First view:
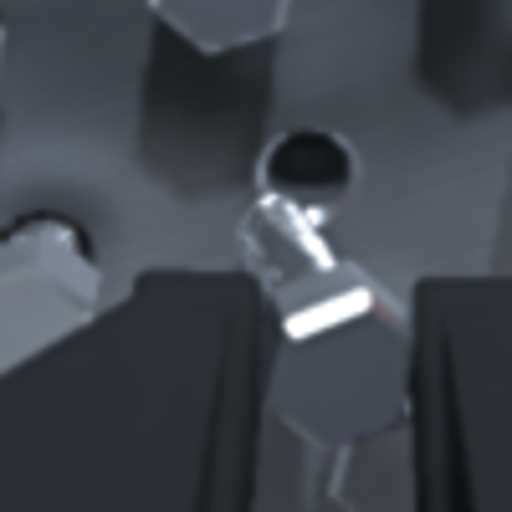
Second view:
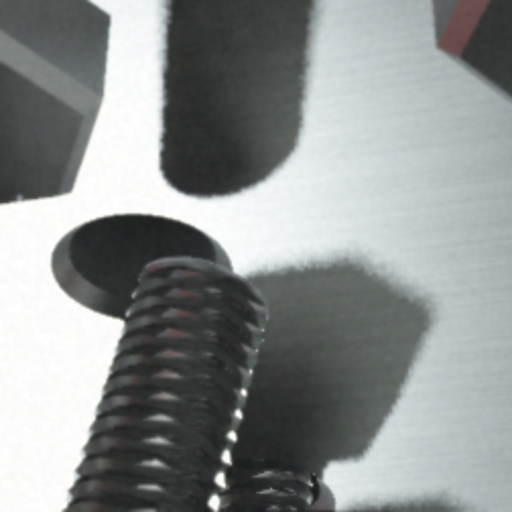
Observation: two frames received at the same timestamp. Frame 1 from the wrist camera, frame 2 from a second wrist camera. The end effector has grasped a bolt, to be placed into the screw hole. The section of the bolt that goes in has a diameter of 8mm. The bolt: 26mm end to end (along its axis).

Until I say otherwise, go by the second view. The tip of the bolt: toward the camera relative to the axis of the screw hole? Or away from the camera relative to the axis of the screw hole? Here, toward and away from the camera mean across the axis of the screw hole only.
Toward
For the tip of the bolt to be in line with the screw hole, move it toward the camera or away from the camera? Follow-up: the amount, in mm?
4 mm away
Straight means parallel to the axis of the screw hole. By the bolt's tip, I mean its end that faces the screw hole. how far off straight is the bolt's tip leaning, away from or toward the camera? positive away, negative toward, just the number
-5.3°
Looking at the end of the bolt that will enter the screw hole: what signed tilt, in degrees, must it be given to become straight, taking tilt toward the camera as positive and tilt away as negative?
-5.3°
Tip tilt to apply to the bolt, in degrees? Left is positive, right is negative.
+12.9°
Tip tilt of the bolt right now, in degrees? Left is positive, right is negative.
-12.9°
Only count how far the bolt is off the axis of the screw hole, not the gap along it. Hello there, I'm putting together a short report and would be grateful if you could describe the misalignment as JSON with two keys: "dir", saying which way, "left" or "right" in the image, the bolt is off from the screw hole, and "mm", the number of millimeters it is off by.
{"dir": "right", "mm": 4}
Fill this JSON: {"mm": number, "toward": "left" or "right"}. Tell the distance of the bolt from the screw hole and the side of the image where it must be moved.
{"mm": 4, "toward": "left"}
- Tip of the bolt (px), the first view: (273, 231)
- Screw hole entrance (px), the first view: (309, 176)
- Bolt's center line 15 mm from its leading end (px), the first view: (312, 308)
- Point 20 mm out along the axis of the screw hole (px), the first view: (318, 293)
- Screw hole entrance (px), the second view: (141, 269)
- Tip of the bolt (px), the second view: (204, 293)
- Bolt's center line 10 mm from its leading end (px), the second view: (157, 449)
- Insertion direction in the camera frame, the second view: [0.10, -0.68, 0.72]
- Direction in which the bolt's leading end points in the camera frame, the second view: [0.32, -0.72, 0.62]
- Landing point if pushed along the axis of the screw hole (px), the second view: (205, 236)
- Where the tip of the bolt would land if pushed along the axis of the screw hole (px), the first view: (273, 209)
